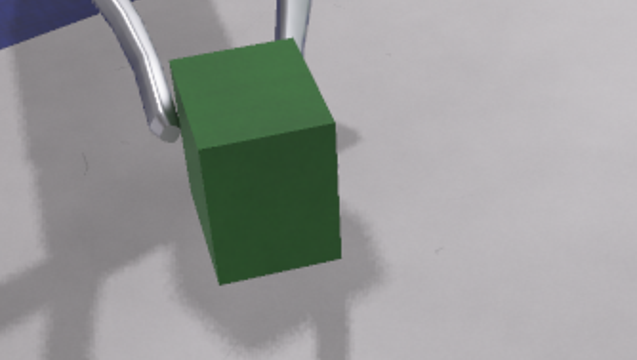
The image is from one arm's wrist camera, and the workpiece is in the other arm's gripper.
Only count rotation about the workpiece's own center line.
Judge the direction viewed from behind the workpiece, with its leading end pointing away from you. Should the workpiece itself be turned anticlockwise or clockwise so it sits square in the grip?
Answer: anticlockwise

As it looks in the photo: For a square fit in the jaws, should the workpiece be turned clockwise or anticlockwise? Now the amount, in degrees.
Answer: 32 degrees clockwise

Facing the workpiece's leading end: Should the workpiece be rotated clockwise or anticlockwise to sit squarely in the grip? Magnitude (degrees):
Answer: 32 degrees clockwise
